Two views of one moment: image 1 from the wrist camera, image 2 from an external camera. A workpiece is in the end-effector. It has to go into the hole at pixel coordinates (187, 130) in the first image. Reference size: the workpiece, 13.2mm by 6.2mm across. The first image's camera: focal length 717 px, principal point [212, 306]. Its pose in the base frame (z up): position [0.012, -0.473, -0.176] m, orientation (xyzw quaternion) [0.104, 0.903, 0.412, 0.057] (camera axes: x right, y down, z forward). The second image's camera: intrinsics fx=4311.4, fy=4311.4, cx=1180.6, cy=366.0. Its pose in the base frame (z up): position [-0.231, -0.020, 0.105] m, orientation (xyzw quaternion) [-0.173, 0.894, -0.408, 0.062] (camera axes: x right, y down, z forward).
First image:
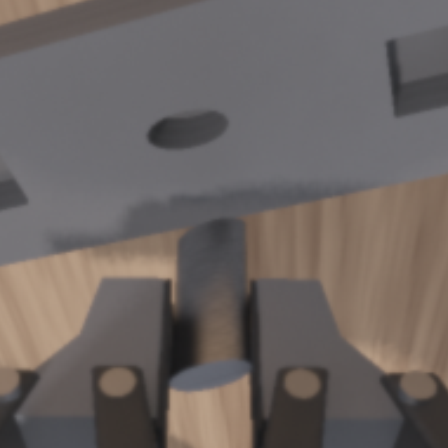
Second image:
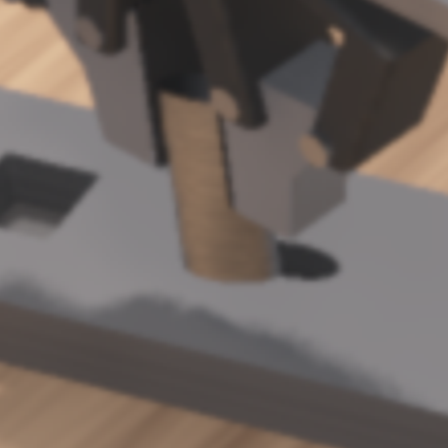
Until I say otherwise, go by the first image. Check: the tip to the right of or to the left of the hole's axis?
right

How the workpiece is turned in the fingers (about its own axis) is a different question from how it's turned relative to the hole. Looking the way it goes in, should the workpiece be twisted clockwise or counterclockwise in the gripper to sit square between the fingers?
It should be twisted clockwise in the gripper.

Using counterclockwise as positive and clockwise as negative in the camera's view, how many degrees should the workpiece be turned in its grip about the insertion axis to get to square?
-27.3°

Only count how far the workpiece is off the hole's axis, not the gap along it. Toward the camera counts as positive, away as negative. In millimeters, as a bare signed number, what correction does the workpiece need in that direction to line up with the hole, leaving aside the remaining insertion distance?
14

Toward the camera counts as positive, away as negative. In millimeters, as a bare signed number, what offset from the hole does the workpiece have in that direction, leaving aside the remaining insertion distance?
-14

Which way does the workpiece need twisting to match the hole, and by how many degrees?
Clockwise, 10.4°

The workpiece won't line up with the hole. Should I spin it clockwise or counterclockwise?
Spin it 10.4° clockwise.

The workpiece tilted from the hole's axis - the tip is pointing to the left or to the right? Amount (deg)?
0.7° left
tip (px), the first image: [211, 235]
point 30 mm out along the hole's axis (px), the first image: [178, 256]
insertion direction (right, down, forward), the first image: [0.02, -0.76, 0.65]
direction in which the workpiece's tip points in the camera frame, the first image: [0.01, -0.75, 0.66]
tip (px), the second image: [231, 268]
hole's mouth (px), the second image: [291, 260]
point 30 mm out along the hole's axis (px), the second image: [268, 86]
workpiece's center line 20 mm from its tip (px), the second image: [215, 150]
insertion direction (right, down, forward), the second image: [-0.03, 0.75, 0.66]
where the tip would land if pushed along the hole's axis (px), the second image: [240, 327]
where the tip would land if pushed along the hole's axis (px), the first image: [212, 195]
